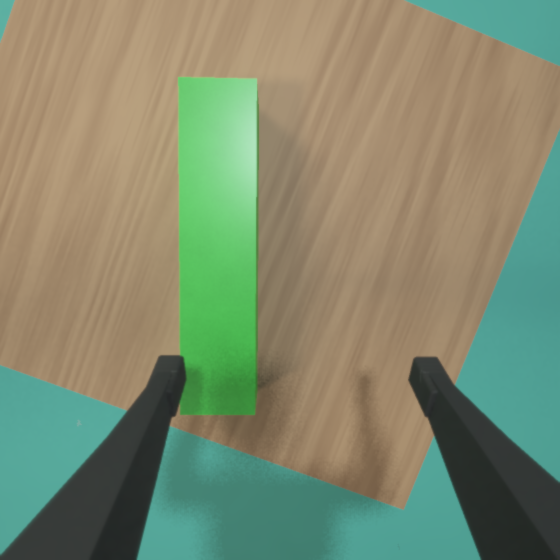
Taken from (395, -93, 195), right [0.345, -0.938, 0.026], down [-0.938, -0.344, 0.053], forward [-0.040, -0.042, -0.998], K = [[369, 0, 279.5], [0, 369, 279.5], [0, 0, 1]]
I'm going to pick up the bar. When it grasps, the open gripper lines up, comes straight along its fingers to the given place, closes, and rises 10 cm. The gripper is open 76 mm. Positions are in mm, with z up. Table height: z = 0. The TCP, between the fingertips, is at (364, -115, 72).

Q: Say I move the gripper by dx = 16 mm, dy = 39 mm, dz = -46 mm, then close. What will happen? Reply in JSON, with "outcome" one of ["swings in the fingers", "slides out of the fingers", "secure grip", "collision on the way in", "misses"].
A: {"outcome": "secure grip"}
